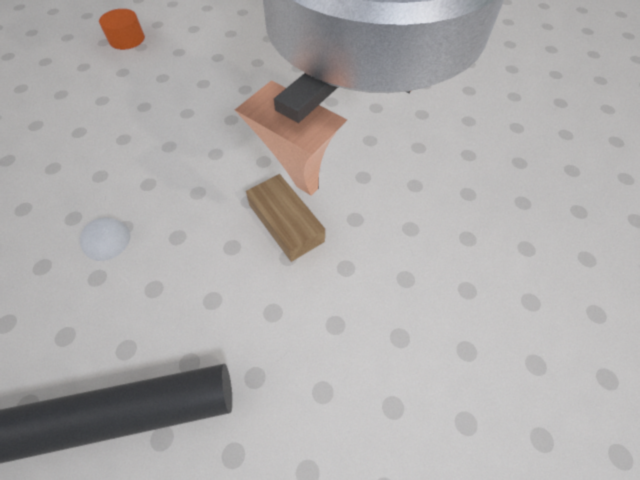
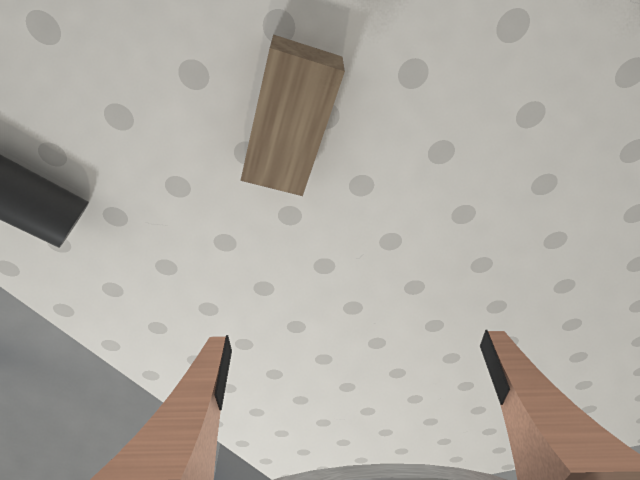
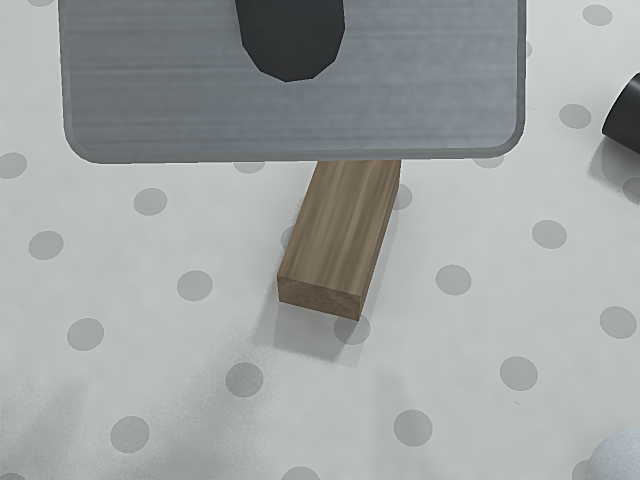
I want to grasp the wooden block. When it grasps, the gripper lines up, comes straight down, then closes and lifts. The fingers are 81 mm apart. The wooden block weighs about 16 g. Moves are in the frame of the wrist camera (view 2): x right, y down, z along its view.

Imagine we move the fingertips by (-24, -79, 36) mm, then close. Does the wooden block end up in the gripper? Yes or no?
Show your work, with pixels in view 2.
Open fingertips: (190, 127) and (390, 122)
Their height above the table: 12 mm
Way in: clear.
The fingers overlap it by 6 mm from their tips.
Width at the pads: 31 mm
Once gripped, the pads press on it about 15° from head-on.
Weight: about 16 g
Center of mass: (289, 121), 0 mm horizontally from the middle of where it's gripped
The pads can hold that.
Answer: Yes
